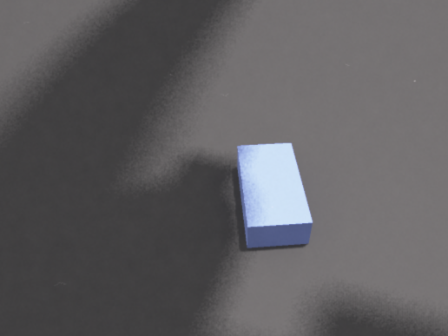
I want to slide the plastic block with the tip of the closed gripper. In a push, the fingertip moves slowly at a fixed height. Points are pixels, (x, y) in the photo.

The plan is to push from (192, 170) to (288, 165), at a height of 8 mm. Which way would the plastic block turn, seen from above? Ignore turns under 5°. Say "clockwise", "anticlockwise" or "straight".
clockwise

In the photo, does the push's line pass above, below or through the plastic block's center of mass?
Above it

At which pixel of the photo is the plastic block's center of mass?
(270, 191)

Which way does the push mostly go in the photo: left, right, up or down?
right
